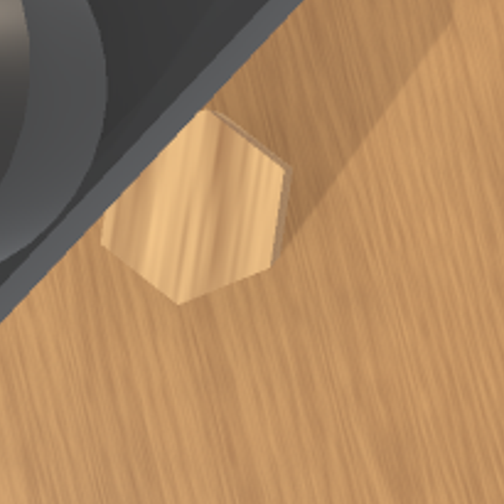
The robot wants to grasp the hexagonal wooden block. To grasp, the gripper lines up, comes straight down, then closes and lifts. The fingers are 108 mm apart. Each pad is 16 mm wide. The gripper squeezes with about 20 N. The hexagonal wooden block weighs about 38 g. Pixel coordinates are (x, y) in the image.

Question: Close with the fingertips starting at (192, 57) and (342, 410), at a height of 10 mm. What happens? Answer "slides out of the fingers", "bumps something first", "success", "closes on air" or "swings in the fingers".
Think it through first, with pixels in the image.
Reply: Way in: clear.
The fingers overlap it by 27 mm from their tips.
Width at the pads: 44 mm
Once gripped, the pads press on it head-on.
Weight: about 38 g
Center of mass: (201, 203), 13 mm horizontally from the middle of where it's gripped
The pads can hold that.
Answer: success
